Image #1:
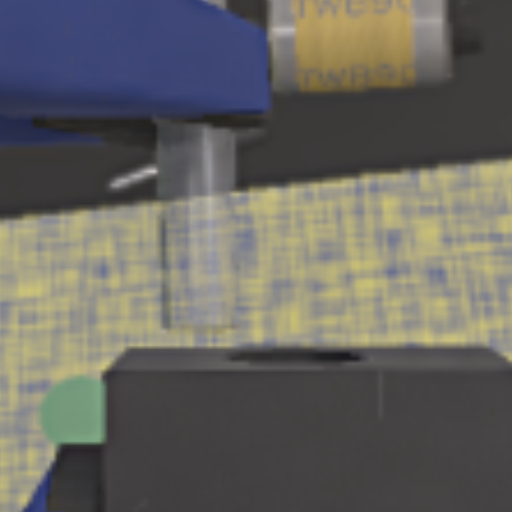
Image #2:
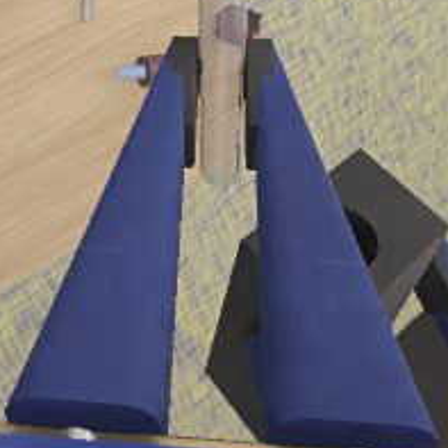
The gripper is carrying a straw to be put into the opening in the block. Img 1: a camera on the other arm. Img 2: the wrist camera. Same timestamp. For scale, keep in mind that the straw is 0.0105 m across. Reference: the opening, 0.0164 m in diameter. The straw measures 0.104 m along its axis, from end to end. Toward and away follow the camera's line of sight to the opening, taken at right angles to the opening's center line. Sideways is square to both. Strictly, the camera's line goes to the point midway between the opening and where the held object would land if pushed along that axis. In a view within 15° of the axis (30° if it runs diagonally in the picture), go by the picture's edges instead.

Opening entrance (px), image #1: (294, 356)
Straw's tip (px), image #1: (200, 329)
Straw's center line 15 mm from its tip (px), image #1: (196, 221)
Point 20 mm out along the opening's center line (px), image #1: (293, 184)
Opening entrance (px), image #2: (344, 237)
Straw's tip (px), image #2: (219, 170)
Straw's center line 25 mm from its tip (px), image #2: (221, 99)
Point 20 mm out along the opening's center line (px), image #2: (365, 189)
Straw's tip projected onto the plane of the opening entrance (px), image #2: (219, 172)
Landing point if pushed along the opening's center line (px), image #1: (200, 335)
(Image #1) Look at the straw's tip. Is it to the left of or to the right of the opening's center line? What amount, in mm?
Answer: 12 mm left
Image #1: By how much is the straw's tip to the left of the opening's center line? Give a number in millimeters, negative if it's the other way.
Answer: +12
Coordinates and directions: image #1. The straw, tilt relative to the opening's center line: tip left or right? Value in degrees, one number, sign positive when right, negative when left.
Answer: +1.9
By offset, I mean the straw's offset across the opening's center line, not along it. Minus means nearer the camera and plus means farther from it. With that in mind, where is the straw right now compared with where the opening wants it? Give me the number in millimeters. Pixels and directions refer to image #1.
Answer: +31 mm
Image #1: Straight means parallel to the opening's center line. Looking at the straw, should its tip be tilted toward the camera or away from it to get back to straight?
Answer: away
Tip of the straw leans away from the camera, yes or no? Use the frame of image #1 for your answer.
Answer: No
